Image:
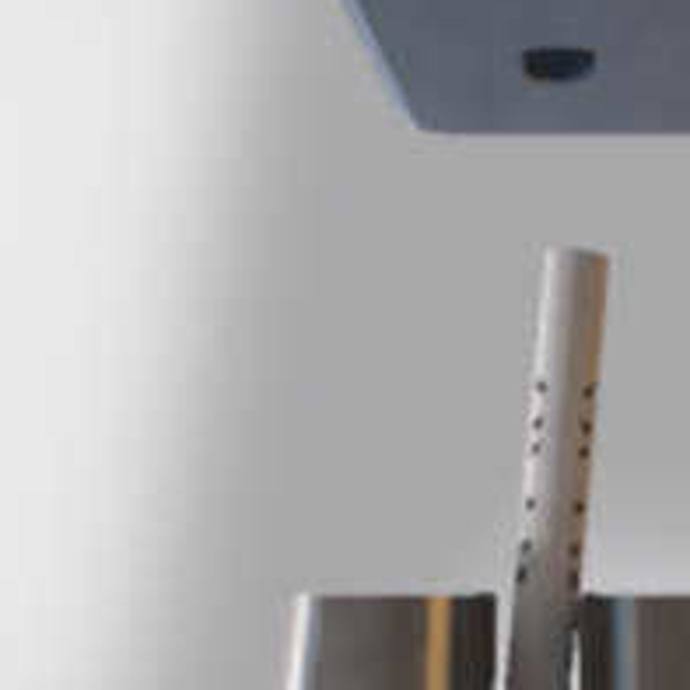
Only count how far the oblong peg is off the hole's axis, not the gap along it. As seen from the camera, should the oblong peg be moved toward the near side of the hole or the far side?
near
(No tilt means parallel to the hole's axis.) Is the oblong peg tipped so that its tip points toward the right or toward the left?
Its tip points toward the right.
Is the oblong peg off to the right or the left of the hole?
It's off to the right.
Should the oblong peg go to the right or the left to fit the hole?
It should go to the left.
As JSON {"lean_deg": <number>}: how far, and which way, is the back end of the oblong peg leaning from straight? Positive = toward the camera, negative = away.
{"lean_deg": 7}
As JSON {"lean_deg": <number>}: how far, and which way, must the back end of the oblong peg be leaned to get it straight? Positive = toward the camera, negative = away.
{"lean_deg": -7}
